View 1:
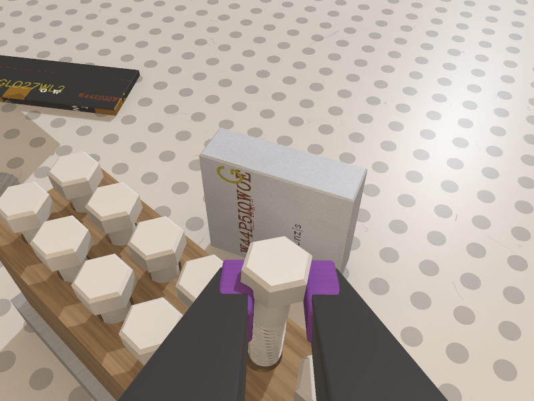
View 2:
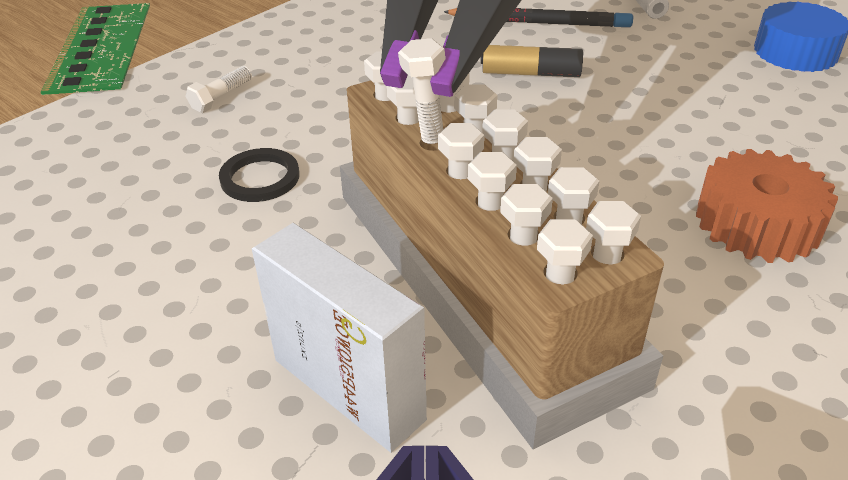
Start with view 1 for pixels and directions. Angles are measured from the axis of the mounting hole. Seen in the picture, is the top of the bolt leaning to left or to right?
right
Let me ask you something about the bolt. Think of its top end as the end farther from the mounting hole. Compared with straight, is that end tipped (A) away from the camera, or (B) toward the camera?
A
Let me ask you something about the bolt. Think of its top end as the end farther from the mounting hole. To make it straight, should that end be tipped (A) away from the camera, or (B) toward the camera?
B
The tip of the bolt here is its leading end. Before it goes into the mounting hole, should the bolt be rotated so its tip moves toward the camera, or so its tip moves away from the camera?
It should be rotated so its tip moves away from the camera.
